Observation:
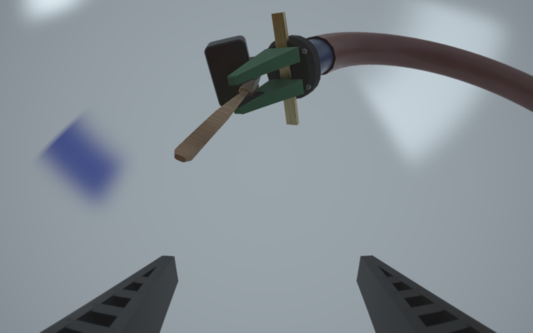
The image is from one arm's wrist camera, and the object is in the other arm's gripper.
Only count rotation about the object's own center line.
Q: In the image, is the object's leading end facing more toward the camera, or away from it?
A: toward
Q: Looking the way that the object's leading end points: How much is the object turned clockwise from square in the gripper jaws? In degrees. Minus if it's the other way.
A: -27
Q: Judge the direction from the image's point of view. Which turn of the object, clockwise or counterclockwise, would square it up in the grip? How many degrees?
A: counterclockwise, 27°
